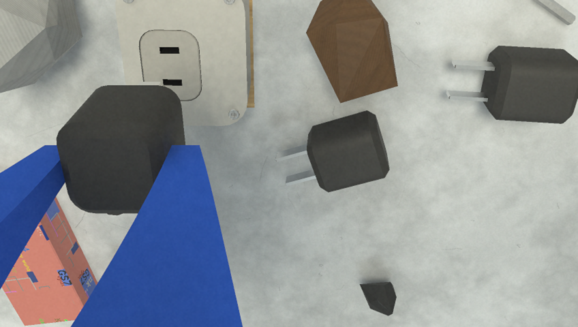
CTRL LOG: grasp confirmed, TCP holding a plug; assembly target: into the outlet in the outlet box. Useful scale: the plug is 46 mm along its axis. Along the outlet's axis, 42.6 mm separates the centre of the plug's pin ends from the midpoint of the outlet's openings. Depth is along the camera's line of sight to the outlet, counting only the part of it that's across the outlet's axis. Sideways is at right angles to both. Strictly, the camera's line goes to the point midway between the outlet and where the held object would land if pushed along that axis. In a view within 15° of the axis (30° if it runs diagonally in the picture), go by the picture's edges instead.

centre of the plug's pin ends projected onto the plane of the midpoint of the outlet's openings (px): [177, 61]

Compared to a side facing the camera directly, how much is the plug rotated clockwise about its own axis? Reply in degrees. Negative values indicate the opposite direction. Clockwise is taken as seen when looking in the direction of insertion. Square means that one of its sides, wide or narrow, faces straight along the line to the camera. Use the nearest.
-34

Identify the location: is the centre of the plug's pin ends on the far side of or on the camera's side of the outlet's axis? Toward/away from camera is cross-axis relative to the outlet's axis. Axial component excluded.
camera's side

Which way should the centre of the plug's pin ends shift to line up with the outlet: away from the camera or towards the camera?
away
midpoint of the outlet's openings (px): [170, 66]

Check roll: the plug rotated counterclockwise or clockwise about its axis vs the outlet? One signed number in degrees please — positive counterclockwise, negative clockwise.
+1
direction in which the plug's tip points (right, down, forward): [0.00, -0.48, 0.88]

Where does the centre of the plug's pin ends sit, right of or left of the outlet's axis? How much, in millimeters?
1.2 mm right

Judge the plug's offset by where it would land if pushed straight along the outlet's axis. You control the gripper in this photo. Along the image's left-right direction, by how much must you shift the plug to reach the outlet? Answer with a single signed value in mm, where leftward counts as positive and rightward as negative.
+1.2 mm
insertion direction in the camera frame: [0.00, -0.48, 0.88]
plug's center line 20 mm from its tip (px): [137, 130]
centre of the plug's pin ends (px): [153, 103]
